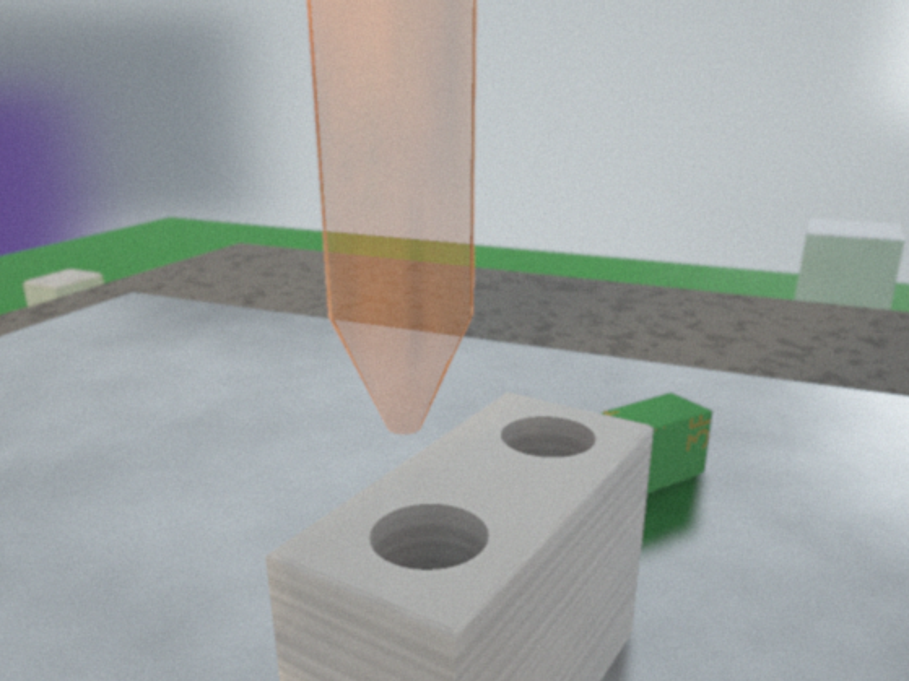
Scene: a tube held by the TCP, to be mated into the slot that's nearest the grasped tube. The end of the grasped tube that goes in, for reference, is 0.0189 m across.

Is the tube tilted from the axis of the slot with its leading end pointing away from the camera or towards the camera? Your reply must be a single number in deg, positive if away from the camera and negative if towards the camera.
+2.6

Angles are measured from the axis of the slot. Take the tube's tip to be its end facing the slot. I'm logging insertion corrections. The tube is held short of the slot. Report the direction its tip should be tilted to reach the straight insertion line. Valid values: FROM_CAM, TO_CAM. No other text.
TO_CAM

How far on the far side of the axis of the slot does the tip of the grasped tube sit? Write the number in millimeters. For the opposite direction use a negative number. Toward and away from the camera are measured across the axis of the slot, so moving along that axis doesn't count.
-8.7

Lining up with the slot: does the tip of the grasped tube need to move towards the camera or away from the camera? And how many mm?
8.7 mm away
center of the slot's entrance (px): (429, 534)
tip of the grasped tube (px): (404, 426)
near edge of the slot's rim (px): (430, 570)
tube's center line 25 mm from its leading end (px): (399, 252)
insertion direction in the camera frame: [0.01, 0.92, 0.38]
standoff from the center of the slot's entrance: 23.6 mm
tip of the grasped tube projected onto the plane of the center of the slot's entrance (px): (409, 567)
